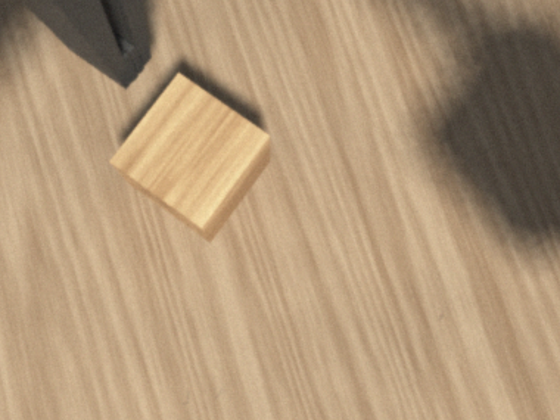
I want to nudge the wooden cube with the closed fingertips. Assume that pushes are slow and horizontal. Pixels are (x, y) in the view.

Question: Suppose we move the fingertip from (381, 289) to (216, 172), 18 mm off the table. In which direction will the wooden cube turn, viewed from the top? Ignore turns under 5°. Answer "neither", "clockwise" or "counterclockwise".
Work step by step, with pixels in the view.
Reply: In the view, it goes mostly left.
The center of mass is at (195, 161). Projected to the push's height, it's at (193, 156).
The push's line passes through the center of mass.
Pushing left, through the center of mass, slides it with almost no turn.
Answer: neither
